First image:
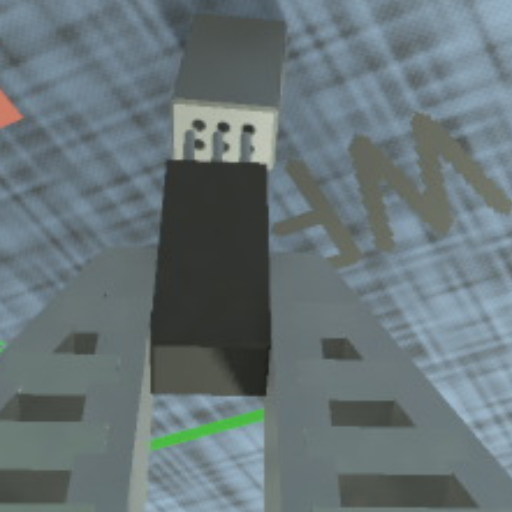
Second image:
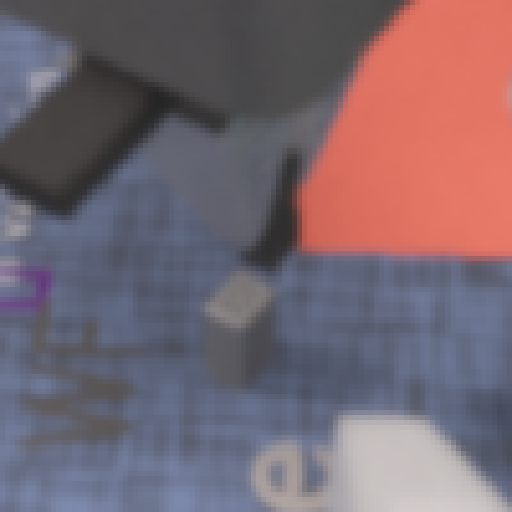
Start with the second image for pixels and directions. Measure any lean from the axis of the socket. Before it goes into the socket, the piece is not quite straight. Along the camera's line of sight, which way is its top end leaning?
Toward the camera

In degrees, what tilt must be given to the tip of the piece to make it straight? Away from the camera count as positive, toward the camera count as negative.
-4.6°

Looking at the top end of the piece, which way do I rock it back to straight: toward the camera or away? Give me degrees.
Away from the camera, 4.6°

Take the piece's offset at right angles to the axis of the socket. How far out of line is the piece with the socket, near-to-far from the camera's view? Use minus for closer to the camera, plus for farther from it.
-4 mm

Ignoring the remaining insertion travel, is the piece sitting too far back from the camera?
No.

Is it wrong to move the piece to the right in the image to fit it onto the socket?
Yes

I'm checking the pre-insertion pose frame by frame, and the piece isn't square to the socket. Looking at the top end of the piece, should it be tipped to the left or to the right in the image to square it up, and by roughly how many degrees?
To the right, about 2.7°

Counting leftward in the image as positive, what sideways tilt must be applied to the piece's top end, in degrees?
-2.7°
